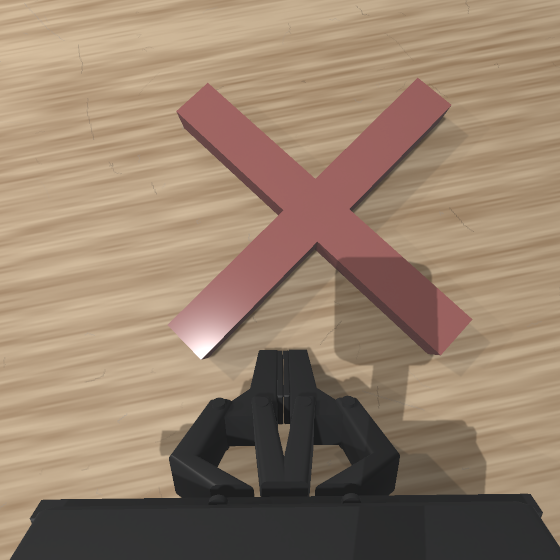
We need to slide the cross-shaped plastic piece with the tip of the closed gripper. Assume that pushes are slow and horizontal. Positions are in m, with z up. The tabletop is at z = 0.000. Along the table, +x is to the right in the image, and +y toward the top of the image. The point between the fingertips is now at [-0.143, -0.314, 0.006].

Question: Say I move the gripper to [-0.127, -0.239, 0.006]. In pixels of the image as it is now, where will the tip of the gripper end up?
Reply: [316, 204]

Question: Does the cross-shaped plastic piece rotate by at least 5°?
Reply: No.

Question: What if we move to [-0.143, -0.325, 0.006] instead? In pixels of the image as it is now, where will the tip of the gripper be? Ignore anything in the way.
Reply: [283, 390]

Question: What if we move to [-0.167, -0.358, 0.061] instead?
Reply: [195, 542]
